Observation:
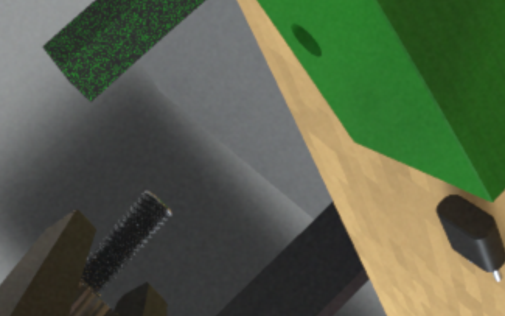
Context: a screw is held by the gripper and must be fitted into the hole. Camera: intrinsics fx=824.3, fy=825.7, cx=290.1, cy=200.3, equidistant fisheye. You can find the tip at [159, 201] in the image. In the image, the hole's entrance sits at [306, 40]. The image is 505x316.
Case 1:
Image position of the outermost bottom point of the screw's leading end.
[172, 214]
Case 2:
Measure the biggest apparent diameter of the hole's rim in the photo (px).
44
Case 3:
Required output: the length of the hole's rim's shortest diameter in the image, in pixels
14
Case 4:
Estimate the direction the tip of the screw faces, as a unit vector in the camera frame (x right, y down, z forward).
[0.63, -0.74, 0.23]
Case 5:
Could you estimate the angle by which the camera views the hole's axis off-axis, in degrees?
72
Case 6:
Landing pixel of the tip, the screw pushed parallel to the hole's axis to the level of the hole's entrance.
[317, 54]
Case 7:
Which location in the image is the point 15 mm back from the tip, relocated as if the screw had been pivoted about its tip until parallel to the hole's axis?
[91, 266]
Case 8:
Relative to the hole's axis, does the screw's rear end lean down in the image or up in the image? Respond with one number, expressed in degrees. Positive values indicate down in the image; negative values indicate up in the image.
+5
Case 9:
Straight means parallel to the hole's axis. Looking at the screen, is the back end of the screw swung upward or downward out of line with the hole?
downward
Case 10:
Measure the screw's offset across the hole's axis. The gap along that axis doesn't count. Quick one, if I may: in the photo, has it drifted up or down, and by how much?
Down, 3 mm
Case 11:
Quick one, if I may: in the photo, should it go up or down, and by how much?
Up, 3 mm
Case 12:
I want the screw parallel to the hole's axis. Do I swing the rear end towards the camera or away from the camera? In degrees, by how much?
4 degrees away
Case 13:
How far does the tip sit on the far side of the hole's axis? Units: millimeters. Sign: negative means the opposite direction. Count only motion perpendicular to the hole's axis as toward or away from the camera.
+1
